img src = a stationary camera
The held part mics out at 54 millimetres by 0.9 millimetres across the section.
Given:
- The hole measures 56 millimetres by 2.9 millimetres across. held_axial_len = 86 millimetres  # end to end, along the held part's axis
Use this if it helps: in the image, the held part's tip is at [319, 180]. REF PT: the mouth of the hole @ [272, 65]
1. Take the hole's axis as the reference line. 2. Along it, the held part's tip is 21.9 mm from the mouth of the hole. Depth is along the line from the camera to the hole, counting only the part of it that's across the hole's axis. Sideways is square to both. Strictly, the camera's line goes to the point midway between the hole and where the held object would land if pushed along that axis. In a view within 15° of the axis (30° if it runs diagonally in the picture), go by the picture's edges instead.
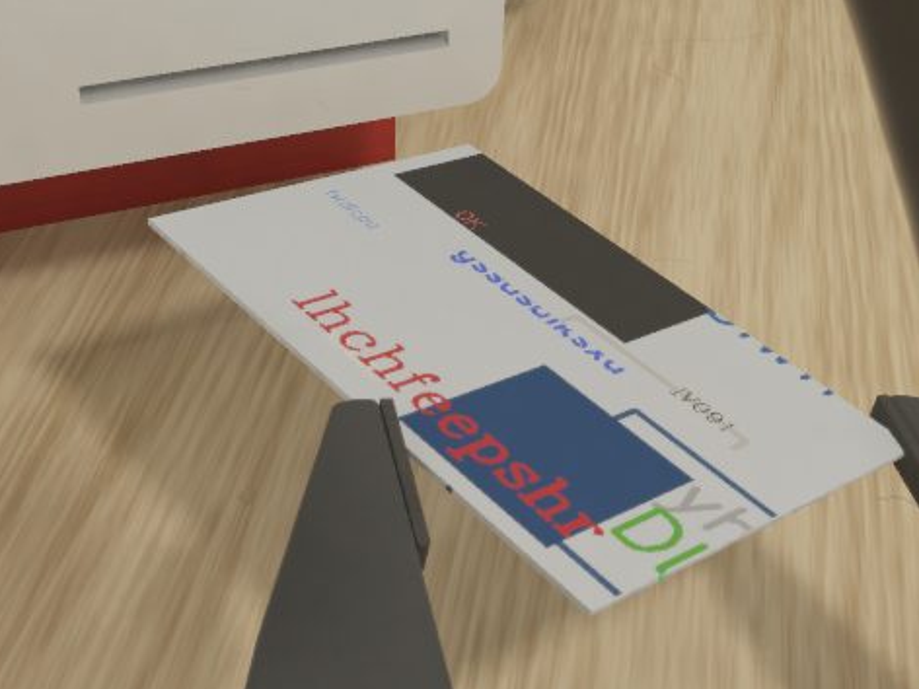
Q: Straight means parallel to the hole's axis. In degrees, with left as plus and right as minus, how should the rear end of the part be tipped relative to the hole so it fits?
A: +15°
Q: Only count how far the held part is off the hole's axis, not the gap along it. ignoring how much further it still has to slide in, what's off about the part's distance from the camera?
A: it's too far
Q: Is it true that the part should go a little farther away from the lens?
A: No
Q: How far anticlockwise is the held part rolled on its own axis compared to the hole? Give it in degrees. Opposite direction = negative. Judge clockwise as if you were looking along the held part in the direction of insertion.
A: -8
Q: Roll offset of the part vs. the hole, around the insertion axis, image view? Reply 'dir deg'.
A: cw 8
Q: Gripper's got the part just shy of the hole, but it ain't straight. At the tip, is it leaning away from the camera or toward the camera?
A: Toward
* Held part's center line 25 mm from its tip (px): [428, 264]
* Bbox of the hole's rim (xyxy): [78, 29, 449, 104]
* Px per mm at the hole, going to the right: 6.8
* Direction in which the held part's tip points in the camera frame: [-0.67, -0.47, 0.58]
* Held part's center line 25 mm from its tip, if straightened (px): [381, 281]
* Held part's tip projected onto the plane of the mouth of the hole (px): [273, 104]
